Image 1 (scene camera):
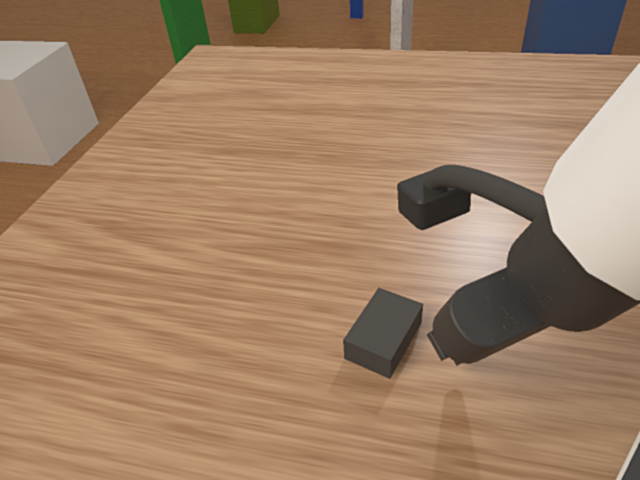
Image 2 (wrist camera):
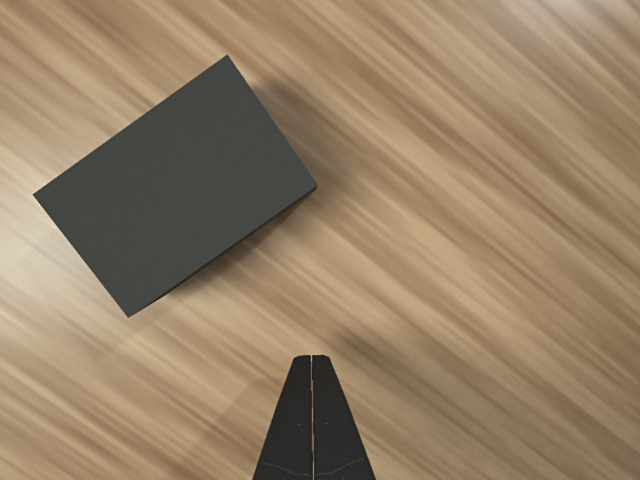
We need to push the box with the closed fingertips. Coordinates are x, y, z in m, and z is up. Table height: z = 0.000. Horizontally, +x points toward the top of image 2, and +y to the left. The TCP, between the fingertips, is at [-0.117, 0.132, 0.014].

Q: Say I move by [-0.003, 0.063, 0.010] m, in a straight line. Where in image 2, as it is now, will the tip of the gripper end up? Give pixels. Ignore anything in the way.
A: [76, 391]

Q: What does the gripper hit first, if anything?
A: Nothing

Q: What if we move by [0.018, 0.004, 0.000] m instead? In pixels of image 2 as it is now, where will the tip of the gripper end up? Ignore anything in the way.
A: [298, 302]
